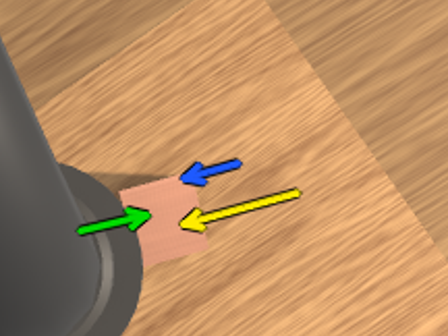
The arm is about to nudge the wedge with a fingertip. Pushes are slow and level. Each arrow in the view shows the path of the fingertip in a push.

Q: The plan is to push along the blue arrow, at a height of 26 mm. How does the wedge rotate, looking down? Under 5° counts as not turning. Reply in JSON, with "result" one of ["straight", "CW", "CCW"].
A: {"result": "CCW"}

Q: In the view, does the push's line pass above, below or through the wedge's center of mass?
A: Above it

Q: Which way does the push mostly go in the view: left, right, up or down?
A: left
